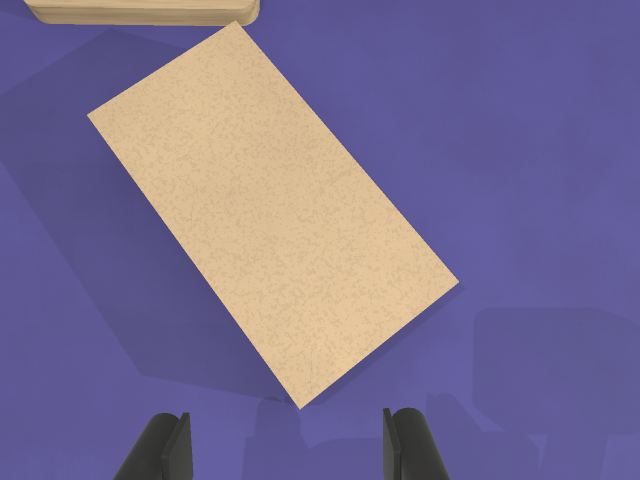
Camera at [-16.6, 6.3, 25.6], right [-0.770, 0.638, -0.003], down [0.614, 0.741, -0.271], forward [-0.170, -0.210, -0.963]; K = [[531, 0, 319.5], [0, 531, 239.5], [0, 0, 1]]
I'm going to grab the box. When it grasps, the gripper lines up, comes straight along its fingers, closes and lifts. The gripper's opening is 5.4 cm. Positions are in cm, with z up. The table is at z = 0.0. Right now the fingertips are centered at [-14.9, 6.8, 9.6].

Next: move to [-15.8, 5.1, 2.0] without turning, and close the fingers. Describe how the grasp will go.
A finger hits the box on the way in.

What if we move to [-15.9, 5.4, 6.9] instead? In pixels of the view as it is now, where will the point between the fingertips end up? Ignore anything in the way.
[287, 381]

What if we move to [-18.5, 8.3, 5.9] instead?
[398, 397]

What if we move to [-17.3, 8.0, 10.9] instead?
[382, 424]
